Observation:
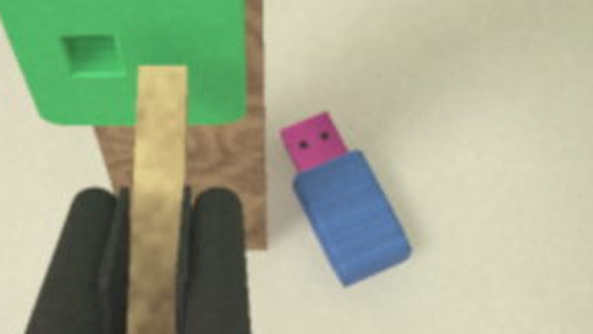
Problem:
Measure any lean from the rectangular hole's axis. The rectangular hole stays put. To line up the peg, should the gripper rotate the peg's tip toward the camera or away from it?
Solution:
Rotate the tip 5° away from the camera.
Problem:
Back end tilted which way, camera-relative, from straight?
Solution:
Away from the camera.
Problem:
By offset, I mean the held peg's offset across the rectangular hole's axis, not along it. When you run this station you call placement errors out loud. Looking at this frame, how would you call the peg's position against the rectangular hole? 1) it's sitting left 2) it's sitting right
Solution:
2
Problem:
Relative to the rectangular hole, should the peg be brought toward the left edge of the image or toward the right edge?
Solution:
It should be brought toward the left edge.
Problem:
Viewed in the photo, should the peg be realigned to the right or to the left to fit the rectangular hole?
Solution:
Left
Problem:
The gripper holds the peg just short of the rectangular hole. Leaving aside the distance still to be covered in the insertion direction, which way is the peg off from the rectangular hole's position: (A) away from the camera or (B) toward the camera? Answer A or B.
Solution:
B
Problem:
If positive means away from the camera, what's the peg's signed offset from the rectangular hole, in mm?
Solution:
-1 mm
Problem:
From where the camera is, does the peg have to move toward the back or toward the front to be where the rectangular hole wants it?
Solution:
back
